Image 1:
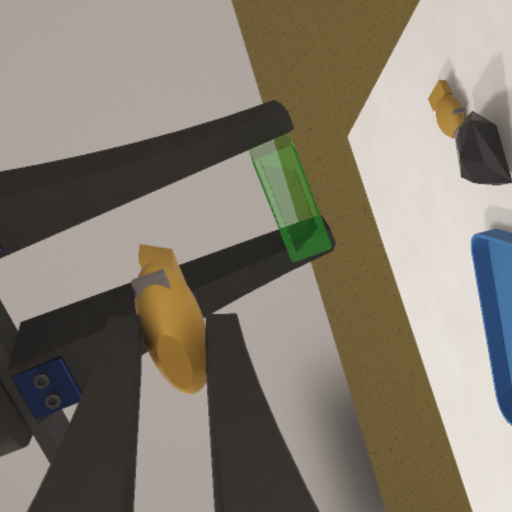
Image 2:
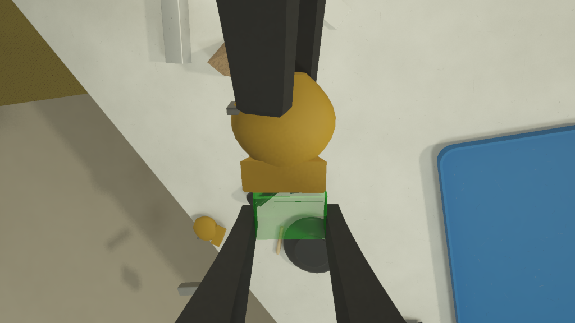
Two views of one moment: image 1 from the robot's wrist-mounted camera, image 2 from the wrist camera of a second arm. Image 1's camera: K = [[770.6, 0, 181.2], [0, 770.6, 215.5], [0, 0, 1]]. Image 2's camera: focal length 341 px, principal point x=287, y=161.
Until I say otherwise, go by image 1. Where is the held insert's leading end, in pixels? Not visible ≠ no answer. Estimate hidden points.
x=171, y=282

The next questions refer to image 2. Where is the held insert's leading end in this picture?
x=284, y=187

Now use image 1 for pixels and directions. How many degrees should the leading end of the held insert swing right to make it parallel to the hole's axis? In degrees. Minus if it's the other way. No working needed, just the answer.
1

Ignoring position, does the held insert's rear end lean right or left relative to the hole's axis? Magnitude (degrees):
Right, 1°

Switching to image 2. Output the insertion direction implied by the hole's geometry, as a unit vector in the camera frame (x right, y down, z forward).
[0.02, 0.90, 0.43]

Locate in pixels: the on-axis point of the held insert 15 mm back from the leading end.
x=283, y=147

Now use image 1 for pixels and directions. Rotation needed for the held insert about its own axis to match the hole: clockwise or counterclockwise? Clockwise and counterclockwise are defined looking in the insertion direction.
Counterclockwise

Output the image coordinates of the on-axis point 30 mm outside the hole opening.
x=310, y=249

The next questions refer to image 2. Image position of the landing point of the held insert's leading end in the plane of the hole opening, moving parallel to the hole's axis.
x=285, y=241

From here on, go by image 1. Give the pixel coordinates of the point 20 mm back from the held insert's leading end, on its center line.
x=173, y=319

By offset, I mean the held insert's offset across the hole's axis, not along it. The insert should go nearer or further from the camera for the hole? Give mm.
Nearer, 5.8 mm.

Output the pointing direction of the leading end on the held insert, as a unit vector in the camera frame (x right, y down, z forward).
[-0.03, -0.37, 0.93]

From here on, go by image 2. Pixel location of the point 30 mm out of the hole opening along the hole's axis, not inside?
x=289, y=131

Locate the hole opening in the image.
x=289, y=190

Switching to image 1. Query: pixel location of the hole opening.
x=293, y=205

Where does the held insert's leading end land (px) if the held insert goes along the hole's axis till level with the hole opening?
x=171, y=245

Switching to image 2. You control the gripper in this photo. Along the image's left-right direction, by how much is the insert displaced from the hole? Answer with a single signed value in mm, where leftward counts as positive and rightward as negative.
+2.2 mm

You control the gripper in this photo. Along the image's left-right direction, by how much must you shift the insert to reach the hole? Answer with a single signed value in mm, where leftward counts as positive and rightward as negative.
-2.2 mm
